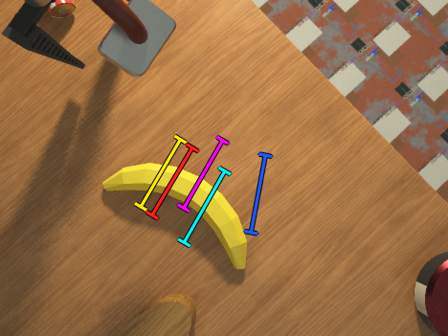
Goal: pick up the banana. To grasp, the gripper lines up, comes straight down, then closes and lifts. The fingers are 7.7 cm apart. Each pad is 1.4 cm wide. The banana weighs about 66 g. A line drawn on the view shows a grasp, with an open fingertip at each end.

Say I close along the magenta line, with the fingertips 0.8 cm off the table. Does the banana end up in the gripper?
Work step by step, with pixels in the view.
Open fingertips: [183, 207] and [222, 140]
Way in: clear.
The fingers overlap it by 1.7 cm from their tips.
Width at the pads: 2.8 cm
Once gripped, the pads press on it head-on.
Weight: about 66 g
Center of mass: [187, 198], 1.0 cm horizontally from the middle of where it's gripped
The pads can hold that.
Answer: Yes.
